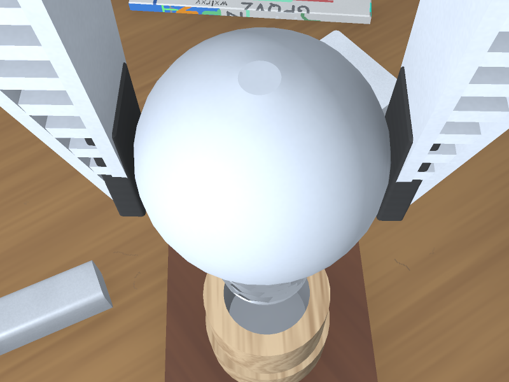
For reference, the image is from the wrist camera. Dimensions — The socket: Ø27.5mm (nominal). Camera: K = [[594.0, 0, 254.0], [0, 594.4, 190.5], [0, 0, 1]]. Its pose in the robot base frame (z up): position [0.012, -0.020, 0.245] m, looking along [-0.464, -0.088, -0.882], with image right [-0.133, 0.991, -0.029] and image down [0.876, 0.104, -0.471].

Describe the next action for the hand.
It's lined up and straight, so push it straight in.

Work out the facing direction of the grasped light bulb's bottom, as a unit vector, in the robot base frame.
[0.00, 0.00, -1.00]

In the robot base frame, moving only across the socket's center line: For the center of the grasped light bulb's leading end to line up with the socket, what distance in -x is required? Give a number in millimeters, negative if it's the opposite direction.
0.5
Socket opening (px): (266, 291)
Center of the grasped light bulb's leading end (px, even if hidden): (264, 262)
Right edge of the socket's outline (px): (309, 290)
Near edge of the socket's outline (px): (268, 334)
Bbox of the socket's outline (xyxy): [223, 251, 309, 334]
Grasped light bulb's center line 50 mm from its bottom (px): (262, 173)
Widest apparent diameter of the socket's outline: 86 px
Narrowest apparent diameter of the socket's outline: 82 px
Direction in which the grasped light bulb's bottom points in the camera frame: [0.03, 0.47, 0.88]
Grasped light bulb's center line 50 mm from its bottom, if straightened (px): (261, 173)
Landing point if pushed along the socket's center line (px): (266, 293)
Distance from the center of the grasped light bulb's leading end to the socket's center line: 0.5 mm
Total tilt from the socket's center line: 0°
